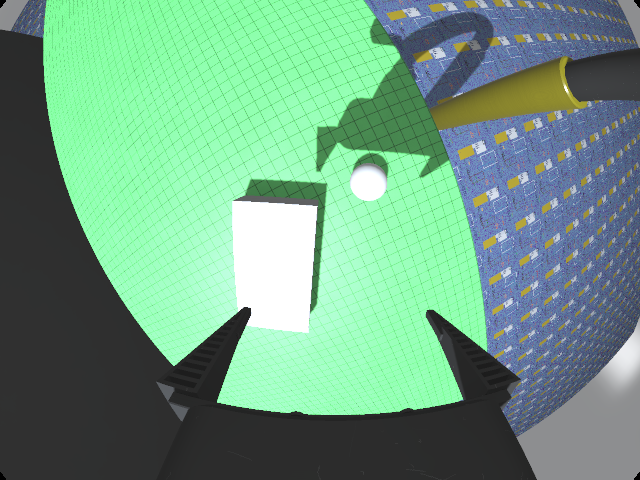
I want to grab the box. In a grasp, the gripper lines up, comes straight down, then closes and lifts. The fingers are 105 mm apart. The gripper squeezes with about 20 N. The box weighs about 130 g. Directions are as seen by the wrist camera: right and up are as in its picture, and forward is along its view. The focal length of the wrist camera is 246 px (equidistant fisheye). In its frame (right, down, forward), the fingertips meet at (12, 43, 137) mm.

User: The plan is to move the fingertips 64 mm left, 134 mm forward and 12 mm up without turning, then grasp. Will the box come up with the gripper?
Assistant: Yes
